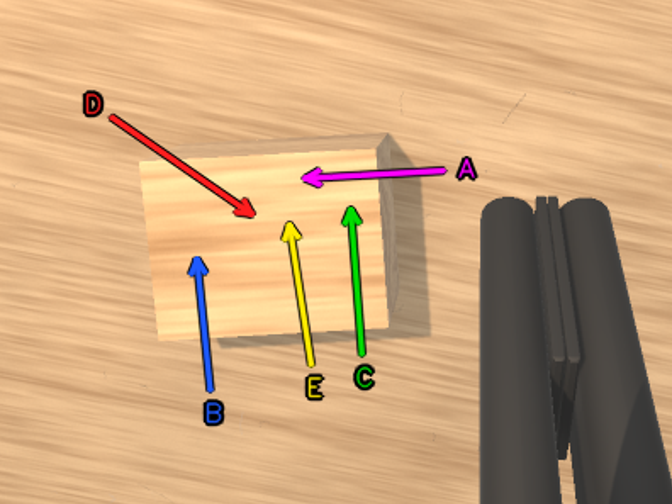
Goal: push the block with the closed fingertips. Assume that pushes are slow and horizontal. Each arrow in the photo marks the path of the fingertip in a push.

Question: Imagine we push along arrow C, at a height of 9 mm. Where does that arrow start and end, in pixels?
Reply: From [361, 354] to [350, 209]

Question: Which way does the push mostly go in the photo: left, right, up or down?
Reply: up

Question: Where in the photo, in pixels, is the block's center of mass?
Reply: [280, 230]

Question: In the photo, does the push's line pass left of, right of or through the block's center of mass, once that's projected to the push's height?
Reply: Right of it

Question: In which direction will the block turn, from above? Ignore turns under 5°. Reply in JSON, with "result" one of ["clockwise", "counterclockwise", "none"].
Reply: {"result": "counterclockwise"}
